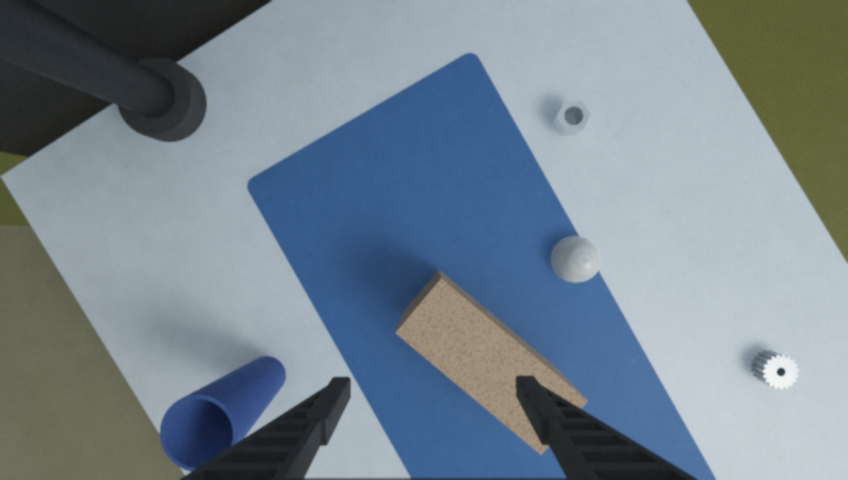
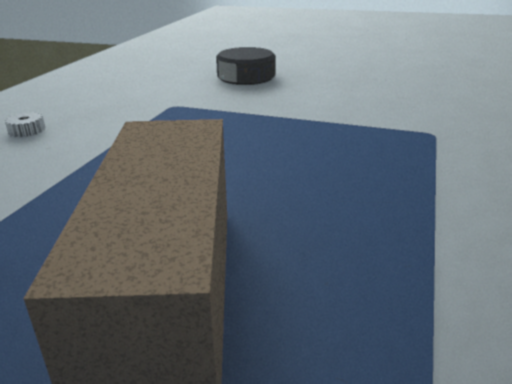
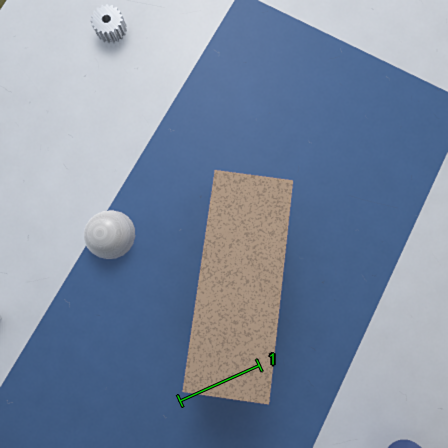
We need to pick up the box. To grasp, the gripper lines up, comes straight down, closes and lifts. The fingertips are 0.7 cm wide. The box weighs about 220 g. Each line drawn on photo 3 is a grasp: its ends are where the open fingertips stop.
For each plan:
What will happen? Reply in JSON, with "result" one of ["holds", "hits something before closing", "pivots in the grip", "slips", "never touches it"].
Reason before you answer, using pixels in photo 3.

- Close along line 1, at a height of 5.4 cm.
Open fingertips: [180, 400] and [259, 365]
Way in: a finger hits the box at [266, 382].
Answer: {"result": "hits something before closing"}
